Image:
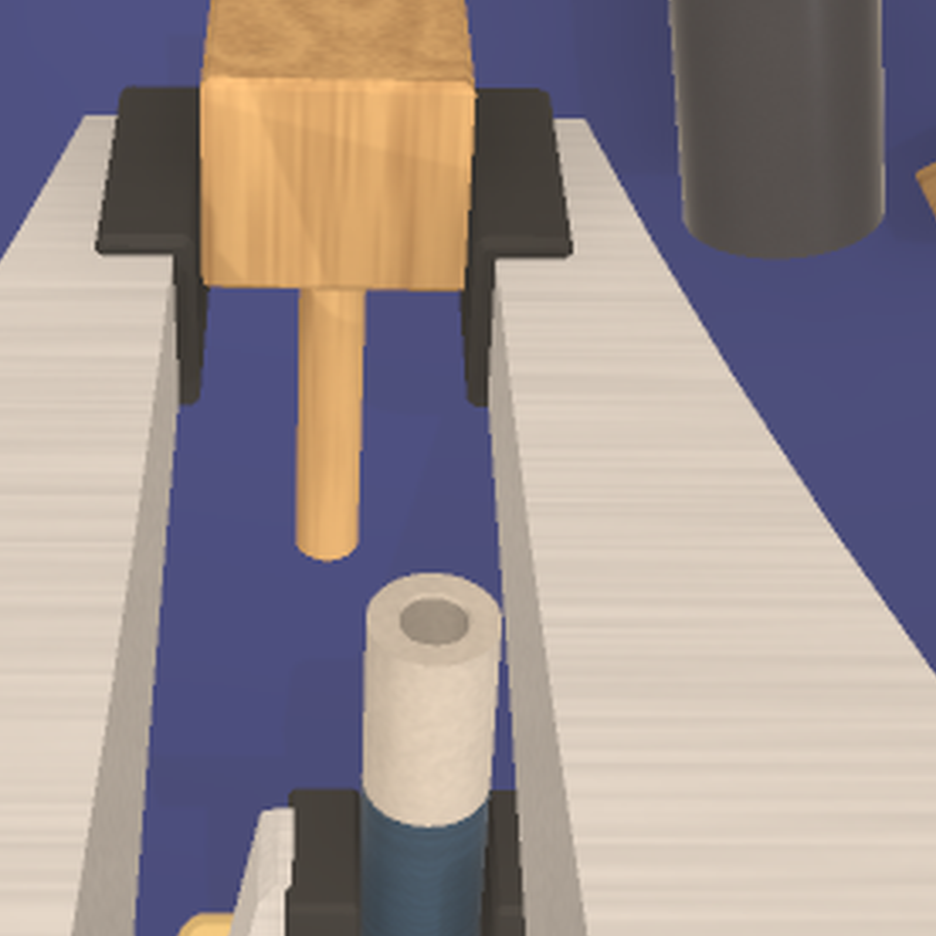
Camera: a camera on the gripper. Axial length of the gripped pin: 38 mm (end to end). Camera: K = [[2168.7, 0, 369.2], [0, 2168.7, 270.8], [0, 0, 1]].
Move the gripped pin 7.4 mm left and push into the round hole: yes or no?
No. That move goes the wrong way. Move the gripped pin 7.4 mm right. Then guide it straight in.
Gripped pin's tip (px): x=326, y=546
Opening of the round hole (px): x=434, y=618
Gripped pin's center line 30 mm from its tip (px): x=335, y=147
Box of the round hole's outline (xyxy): [400, 595, 468, 642]
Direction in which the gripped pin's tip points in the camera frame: [-0.03, 0.85, 0.52]
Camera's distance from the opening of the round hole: 14.9 cm
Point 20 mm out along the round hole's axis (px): x=446, y=381
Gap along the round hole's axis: 6.4 mm
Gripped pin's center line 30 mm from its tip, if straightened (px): x=331, y=155
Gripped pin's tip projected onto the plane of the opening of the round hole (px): x=325, y=618
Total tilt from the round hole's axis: 2°
